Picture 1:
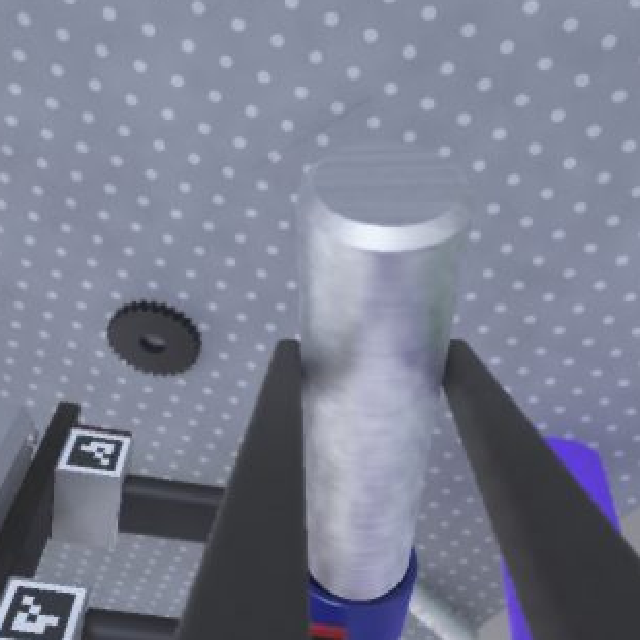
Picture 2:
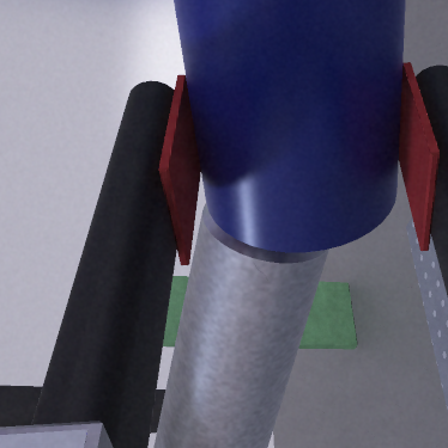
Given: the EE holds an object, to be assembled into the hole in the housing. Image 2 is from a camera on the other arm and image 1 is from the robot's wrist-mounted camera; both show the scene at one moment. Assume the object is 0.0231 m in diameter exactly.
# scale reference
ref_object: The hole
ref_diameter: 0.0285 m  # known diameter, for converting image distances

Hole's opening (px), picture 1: (349, 550)
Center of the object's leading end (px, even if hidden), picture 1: (356, 553)
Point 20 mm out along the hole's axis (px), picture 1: (363, 484)
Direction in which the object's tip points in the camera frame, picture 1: [0.02, 0.71, 0.70]
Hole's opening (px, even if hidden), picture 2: (301, 188)
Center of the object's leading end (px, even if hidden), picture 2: (270, 212)
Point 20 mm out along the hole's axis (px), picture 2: (306, 274)
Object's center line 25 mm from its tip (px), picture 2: (242, 323)
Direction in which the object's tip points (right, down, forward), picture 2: [0.24, -0.88, -0.42]
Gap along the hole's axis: 5.1 mm
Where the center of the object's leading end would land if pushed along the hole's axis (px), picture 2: (268, 189)
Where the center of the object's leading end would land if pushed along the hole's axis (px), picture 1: (352, 569)

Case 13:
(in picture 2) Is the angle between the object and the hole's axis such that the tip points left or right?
Right

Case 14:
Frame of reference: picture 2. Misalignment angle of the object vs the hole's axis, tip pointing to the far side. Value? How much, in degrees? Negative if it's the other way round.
+7.3

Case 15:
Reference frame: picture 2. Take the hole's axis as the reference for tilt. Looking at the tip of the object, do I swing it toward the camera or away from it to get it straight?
Toward

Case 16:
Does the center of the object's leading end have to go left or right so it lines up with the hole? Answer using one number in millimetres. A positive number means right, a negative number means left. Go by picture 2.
+5.5

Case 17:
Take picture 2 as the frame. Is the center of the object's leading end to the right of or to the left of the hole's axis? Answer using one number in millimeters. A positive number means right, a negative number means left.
-5.5

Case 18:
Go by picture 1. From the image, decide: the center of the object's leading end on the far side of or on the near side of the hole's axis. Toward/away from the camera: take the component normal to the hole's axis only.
Near side

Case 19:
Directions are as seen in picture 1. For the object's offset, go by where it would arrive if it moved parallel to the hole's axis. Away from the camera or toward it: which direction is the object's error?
Toward the camera.
